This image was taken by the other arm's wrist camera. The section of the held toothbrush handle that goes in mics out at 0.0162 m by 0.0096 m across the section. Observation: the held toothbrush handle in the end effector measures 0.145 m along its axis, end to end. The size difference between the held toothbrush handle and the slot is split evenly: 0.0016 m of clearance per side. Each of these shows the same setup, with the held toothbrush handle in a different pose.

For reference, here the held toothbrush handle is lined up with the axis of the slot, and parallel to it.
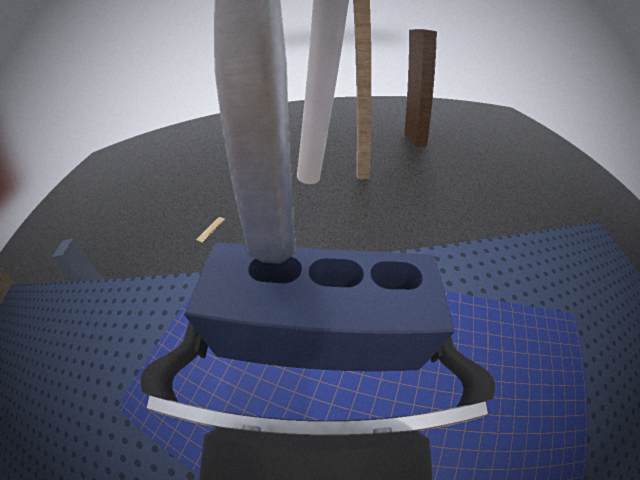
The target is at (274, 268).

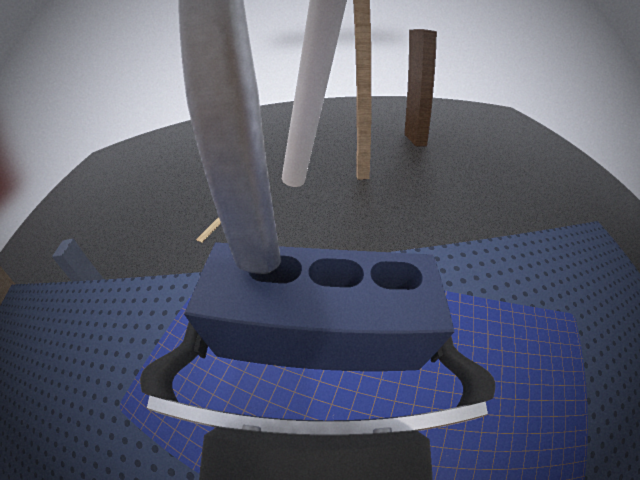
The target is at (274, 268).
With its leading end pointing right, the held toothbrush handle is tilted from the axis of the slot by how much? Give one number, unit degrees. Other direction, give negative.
1

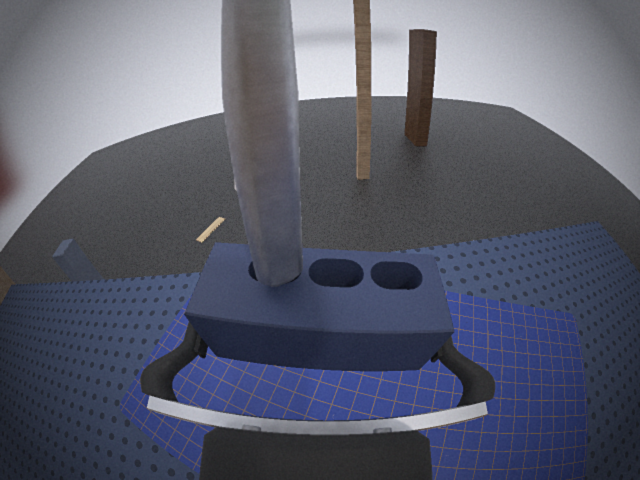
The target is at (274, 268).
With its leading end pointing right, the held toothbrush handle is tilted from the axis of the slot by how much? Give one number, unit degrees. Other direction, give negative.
0

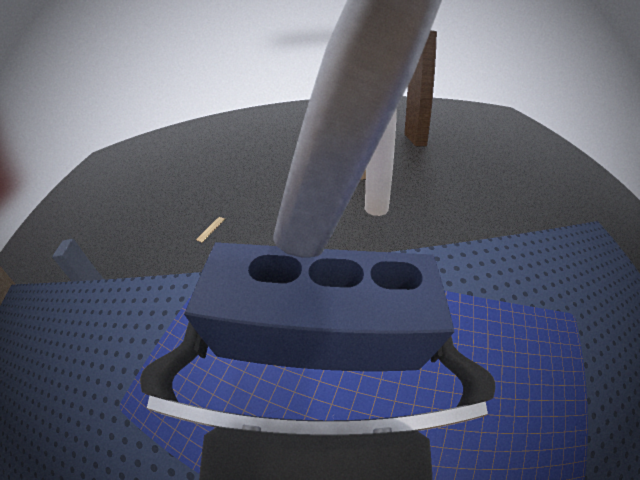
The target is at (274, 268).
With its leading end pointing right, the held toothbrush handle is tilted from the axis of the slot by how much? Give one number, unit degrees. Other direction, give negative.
-13

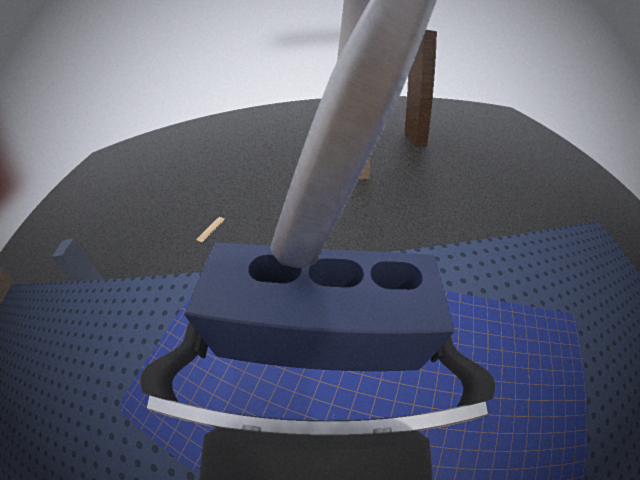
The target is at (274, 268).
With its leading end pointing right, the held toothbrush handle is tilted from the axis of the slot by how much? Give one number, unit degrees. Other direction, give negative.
-19

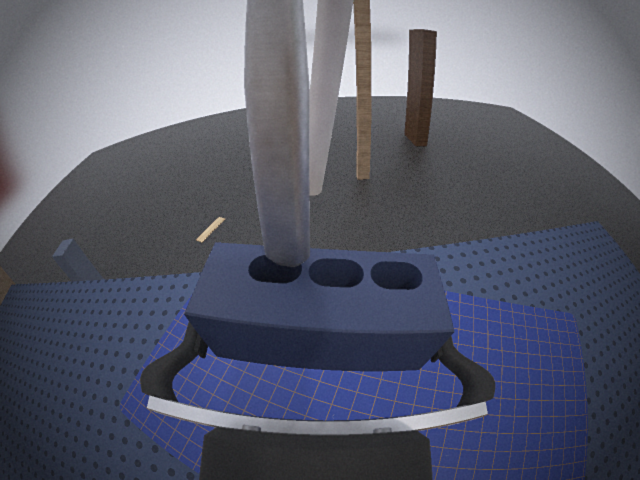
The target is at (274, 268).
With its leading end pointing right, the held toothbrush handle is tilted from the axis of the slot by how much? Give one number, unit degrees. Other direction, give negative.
-1

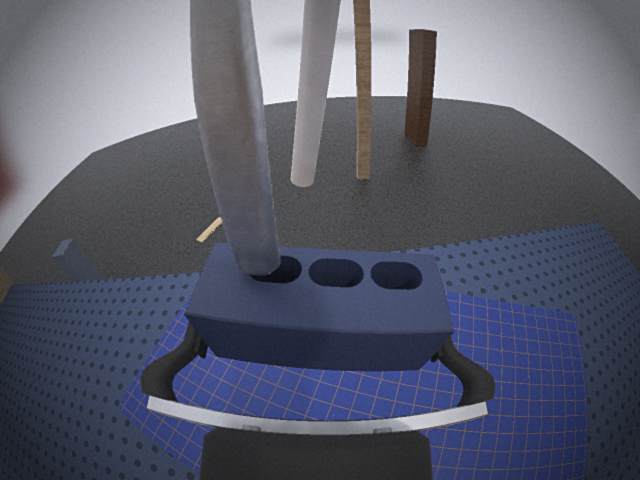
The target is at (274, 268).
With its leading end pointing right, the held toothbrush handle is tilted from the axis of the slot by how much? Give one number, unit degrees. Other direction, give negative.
0

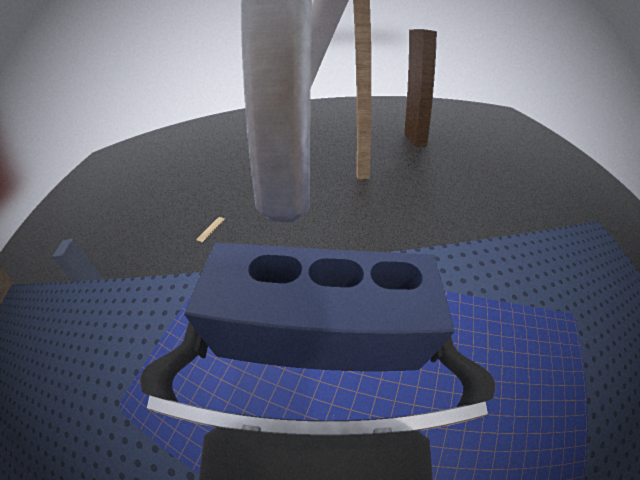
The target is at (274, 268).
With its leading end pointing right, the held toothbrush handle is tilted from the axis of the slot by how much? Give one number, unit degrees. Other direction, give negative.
-1
